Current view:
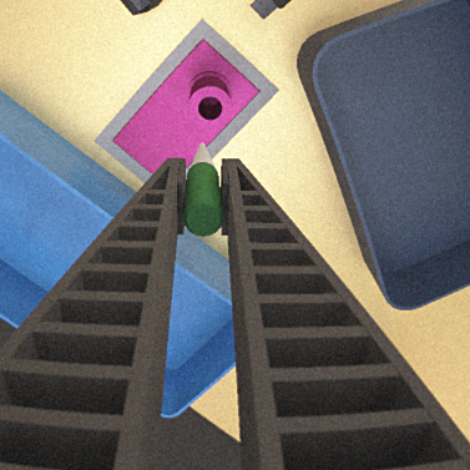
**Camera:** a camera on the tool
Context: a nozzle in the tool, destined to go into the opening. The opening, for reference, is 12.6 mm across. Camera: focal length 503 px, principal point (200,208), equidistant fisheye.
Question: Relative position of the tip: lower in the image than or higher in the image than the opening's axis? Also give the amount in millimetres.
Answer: Lower, 6 mm
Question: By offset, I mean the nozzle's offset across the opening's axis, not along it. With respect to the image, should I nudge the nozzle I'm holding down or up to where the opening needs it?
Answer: up
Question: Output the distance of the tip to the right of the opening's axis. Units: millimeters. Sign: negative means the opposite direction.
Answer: -4
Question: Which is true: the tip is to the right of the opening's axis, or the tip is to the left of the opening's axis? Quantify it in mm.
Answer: Left, 4 mm
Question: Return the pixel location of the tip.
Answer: (202,145)
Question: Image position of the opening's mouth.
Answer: (210,108)
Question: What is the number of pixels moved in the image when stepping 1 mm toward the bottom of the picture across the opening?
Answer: 1.9
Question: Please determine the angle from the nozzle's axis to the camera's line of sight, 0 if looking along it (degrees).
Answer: 16°
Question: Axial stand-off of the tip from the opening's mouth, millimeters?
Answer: Hard to tell when looking along the axis: about 27 to 54 mm. A side view would help.
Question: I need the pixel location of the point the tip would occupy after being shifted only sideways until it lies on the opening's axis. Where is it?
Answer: (211,132)
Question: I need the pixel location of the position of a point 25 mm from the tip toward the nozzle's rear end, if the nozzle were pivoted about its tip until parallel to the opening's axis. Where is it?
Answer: (201,163)
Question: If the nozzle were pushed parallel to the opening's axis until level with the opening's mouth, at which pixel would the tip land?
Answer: (202,119)
